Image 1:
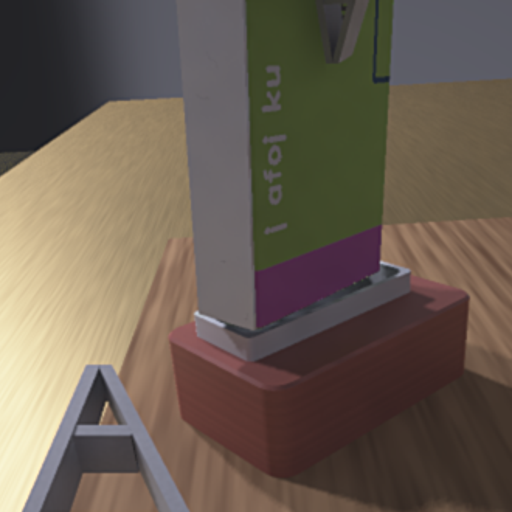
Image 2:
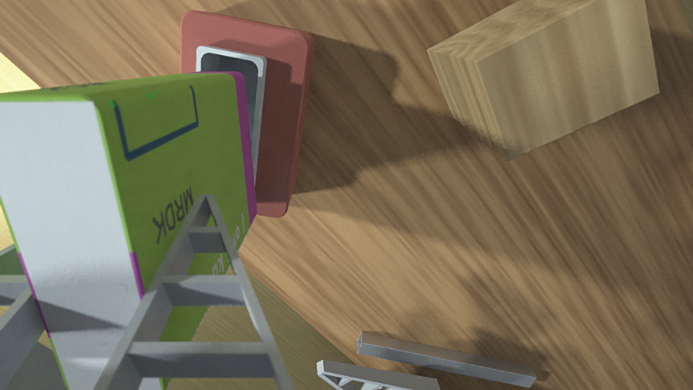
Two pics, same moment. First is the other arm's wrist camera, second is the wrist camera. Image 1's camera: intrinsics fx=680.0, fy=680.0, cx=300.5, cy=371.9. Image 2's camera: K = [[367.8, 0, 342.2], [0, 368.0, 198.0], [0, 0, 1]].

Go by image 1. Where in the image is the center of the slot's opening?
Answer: x=308, y=290
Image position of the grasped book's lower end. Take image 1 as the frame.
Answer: x=297, y=289
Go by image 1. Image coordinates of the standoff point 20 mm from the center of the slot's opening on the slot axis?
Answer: x=305, y=222
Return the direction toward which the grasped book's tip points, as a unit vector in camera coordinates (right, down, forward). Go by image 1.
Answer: [0.00, 0.90, 0.44]
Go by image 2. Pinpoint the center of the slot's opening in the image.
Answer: x=225, y=135
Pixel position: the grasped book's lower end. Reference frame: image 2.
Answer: x=226, y=149
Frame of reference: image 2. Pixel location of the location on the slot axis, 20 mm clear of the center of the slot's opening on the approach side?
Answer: x=209, y=150
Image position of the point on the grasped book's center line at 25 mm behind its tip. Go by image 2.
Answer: x=206, y=166
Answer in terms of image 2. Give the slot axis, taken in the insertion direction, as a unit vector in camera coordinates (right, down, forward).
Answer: [0.00, -0.42, 0.91]
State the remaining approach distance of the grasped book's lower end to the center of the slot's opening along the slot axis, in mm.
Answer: 2.1 mm
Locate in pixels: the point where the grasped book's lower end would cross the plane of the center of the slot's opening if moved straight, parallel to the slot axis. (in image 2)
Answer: x=227, y=148
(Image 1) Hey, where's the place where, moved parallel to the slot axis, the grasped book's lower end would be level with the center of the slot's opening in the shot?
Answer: x=298, y=296
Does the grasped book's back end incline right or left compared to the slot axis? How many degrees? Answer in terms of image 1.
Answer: 3° right
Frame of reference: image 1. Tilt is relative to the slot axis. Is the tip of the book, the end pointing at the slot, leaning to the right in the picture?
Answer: No
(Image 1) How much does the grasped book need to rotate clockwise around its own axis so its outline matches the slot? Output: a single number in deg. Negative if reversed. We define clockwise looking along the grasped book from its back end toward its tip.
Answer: 11
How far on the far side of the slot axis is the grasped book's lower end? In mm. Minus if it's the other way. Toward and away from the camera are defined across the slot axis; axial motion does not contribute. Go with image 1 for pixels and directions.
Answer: -4.3
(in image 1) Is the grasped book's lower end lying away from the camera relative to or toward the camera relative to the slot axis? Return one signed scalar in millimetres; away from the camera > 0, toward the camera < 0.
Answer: -4.3
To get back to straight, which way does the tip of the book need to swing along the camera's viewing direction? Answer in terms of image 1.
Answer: Away from the camera
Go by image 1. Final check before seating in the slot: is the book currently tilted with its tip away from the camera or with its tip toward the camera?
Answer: It is tilted with its tip 2° toward the camera.
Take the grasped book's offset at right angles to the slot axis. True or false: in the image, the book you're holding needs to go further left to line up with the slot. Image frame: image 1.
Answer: False
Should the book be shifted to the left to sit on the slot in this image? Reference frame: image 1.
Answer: No
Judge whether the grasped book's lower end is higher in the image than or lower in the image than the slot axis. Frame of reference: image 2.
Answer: Lower
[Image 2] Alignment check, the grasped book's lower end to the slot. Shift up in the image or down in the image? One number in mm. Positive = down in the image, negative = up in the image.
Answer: -5.3
